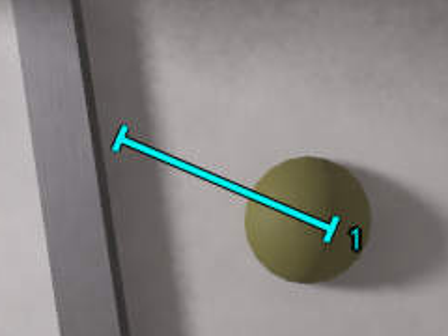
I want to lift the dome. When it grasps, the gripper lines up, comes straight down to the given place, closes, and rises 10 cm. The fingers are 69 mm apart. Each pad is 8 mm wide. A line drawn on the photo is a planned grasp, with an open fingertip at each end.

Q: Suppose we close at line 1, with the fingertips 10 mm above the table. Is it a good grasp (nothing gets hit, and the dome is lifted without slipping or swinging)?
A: No.
